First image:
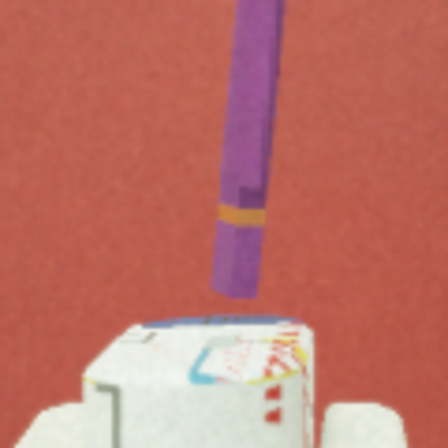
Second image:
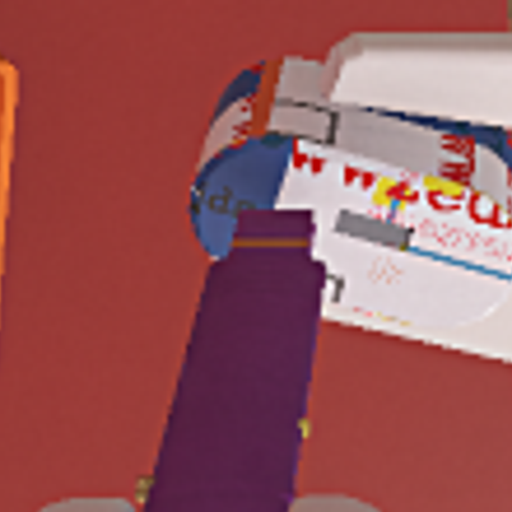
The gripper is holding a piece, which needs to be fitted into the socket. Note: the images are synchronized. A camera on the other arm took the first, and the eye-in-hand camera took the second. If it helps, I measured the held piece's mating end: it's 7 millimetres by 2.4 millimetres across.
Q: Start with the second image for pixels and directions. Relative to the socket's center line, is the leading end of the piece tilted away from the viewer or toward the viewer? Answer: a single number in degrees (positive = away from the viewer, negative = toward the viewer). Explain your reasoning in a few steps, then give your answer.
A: Leading end at [278, 220]
30 mm back along its center line: [240, 398]
If it were straight, that would be at [232, 431]
The difference has a component of 31.8 px toward the viewer
At about 10.28 px/mm, that's 31.8 / 10.28 = 3.1 mm
Its back end leans asin(3.1 / 30) = 6° that way, so its leading end points away from the viewer
Answer: 6

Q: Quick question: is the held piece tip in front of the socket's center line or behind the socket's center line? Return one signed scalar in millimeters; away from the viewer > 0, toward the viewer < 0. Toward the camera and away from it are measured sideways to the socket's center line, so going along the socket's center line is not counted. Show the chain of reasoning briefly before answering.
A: The second image: leading end at [278, 220], socket at [373, 230]
The first image: leading end at [233, 293], socket at [223, 341]
Let g be the gap along the axis, d the offset away from the second image's camera, and s the offset to the right in the second image
s ≈ -9.0 mm
In the second image it looks 0.1 mm out along the axis: 0.55 g + 0.83 d + 0.04 s = 0.1
In the first image it looks 4.0 mm out along the axis: 0.99 g - 0.01 d - 0.14 s = 4.0
Solving: g = 2.8 mm, d = -1.3 mm
Answer: -1.3

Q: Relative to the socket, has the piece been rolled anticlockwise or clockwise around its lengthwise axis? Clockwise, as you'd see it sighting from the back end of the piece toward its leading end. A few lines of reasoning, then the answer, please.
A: Across its leading end, its midline runs from [240, 220] to [315, 219]
Matched to the socket, that would run from [242, 209] to [314, 230]
So it's rolled about 19° anticlockwise
Answer: anticlockwise

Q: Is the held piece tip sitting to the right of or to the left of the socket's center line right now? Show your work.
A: Leading end at [278, 220], socket at [373, 230]
Gap along the axis ≈ 2.8 mm
Pushed straight in, it lands at [281, 203]
Its miss has a component of 95.3 px to the left
Scale that way ≈ 10.61 px/mm
Offset = 95.3 / 10.61 = 9.0 mm
Answer: left
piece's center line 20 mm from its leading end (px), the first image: [254, 63]
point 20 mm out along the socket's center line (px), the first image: [221, 93]
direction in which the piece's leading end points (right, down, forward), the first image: [-0.08, 0.99, -0.13]
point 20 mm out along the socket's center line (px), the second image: [356, 361]
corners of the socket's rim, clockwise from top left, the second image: [340, 208], [414, 229], [406, 252], [332, 231]
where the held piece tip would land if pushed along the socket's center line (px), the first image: [233, 326]

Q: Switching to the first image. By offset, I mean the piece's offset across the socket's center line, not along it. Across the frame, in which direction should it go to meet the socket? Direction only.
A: left

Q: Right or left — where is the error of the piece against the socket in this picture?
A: Right
